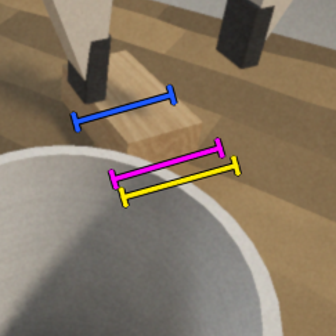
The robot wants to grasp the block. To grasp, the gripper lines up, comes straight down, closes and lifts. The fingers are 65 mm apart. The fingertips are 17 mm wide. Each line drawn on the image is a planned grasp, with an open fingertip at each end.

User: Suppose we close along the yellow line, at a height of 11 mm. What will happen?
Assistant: The fingers miss it, and close on air.
